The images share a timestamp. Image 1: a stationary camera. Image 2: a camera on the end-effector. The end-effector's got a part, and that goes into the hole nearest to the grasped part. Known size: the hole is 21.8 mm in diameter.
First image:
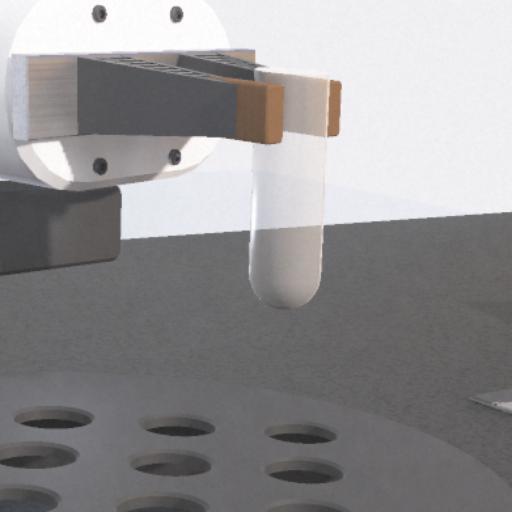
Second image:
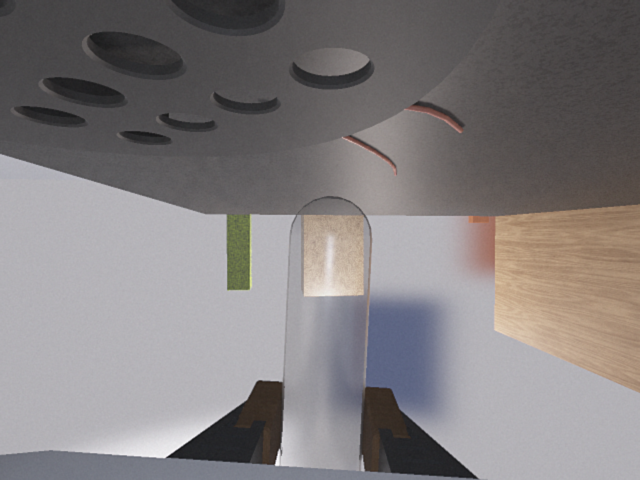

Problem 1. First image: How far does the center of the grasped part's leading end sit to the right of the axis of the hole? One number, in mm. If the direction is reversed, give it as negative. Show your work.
Tip at (283, 308), hole at (300, 431)
Gap along the axis ≈ 36.0 mm
Pushed straight in, it lands at (275, 424)
Its miss has a component of 25.5 px left
Scale that way ≈ 3.36 px/mm
Offset = 25.5 / 3.36 = 7.6 mm
=> -7.6
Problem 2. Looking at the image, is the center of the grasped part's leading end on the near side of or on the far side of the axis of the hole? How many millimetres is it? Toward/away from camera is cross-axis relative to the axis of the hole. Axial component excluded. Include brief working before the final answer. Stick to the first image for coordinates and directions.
The first image: tip at (283, 308), hole at (300, 431)
The second image: tip at (332, 197), hole at (331, 71)
Let g be the gap along the axis, d the offset away from the first image's camera, and s the offset to the right in the first image
s ≈ -7.6 mm
In the first image it looks 36.0 mm out along the axis: 0.96 g + 0.29 d = 36.0
In the second image it looks 0.2 mm across the axis (right is positive): 0.83 d + 0.55 s = 0.2
Solving: g = 35.9 mm, d = 5.3 mm
=> 5.3 mm to the far side
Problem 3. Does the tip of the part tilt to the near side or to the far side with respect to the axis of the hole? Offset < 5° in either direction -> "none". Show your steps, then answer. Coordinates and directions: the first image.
If it were straight, the part would be seen about 78° from end-on
It's seen about 76° from end-on
Its back end leans 78 - 76 = 2° to the near side, so its tip points to the far side
=> none
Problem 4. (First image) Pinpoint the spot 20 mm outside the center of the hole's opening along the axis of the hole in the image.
(305, 366)
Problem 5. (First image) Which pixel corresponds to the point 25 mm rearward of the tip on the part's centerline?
(286, 223)
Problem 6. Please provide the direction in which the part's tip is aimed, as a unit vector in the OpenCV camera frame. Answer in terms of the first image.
[-0.07, 0.95, 0.31]
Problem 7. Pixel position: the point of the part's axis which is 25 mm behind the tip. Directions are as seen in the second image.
(327, 295)
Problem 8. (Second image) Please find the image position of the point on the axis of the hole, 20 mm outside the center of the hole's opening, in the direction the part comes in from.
(331, 143)
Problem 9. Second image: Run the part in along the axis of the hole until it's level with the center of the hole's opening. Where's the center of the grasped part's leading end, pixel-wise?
(332, 53)
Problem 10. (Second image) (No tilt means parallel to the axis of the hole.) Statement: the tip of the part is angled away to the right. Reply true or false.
true
